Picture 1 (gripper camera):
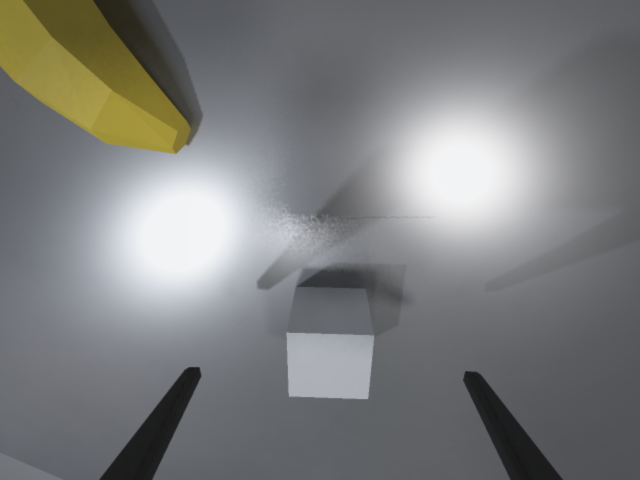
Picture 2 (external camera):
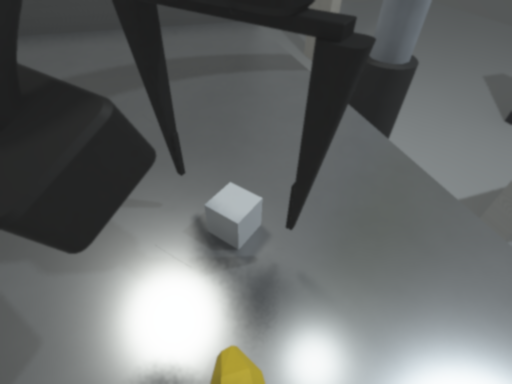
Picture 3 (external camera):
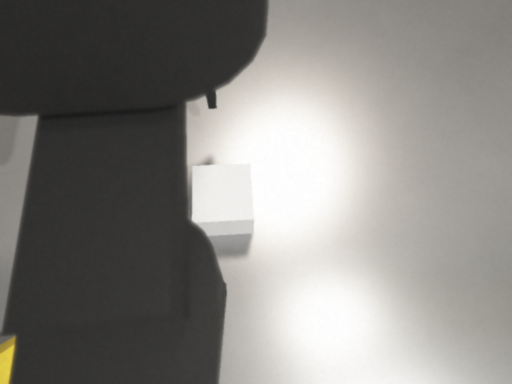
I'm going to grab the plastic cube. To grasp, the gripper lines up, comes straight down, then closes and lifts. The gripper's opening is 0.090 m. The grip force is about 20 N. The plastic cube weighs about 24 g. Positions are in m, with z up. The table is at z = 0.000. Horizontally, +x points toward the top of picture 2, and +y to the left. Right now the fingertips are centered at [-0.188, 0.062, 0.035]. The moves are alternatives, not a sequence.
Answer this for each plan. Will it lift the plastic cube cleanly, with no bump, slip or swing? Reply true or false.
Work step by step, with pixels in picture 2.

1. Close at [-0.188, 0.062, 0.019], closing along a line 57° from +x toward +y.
Open fingertips: [186, 190] and [284, 240]
Their height above the table: 0.019 m
Way in: clear.
The fingers overlap it by 0.011 m from their tips.
Width at the pads: 0.029 m
Once gripped, the pads press on it head-on.
Weight: about 24 g
Center of mass: [234, 215], 0.003 m horizontally from the middle of where it's gripped
The pads can hold that.
Answer: true

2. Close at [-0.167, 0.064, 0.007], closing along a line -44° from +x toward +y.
Open fingertips: [186, 234] and [268, 178]
Their height above the table: 0.007 m
Way in: clear.
The fingers overlap it by 0.023 m from their tips.
They only catch its edge, so the first finger pushes it aside.
Answer: false

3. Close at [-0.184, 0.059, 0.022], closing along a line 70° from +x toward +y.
Open fingertips: [182, 191] and [293, 223]
Their height above the table: 0.022 m
Way in: clear.
The fingers overlap it by 0.008 m from their tips.
Width at the pads: 0.031 m
Once gripped, the pads press on it about 15° from head-on.
Weight: about 24 g
Center of mass: [234, 215], 0.003 m horizontally from the middle of where it's gripped
The pads can hold that.
Answer: true

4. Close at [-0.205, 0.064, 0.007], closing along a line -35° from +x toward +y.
Open fingertips: [183, 286] and [261, 205]
Their height above the table: 0.007 m
Way in: clear.
The fingers overlap it by 0.023 m from their tips.
Width at the pads: 0.030 m
Once gripped, the pads press on it about 10° from head-on.
Weight: about 24 g
Center of mass: [234, 215], 0.007 m horizontally from the middle of where it's gripped
The pads can hold that.
Answer: true

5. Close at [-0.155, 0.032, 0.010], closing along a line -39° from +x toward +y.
Open fingertips: [233, 222] and [298, 166]
Their height above the table: 0.010 m
Way in: a finger hits the plastic cube at [234, 206].
Answer: false

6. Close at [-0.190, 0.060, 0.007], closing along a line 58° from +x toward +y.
Open fingertips: [189, 202] and [285, 251]
Their height above the table: 0.007 m
Way in: clear.
The fingers overlap it by 0.023 m from their tips.
Width at the pads: 0.029 m
Once gripped, the pads press on it head-on.
Weight: about 24 g
Center of mass: [234, 215], 0.003 m horizontally from the middle of where it's gripped
The pads can hold that.
Answer: true
